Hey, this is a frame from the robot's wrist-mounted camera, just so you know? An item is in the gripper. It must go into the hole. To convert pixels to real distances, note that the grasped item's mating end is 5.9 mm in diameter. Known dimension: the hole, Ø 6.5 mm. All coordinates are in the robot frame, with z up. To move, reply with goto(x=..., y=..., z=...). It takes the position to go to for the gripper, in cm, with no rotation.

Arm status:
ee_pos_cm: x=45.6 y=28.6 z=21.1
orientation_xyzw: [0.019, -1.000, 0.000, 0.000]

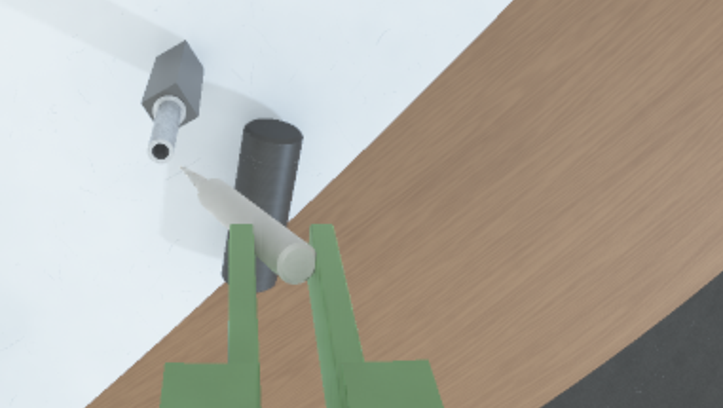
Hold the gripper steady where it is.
goto(x=45.6, y=28.6, z=21.1)
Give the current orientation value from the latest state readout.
[0.019, -1.000, 0.000, 0.000]
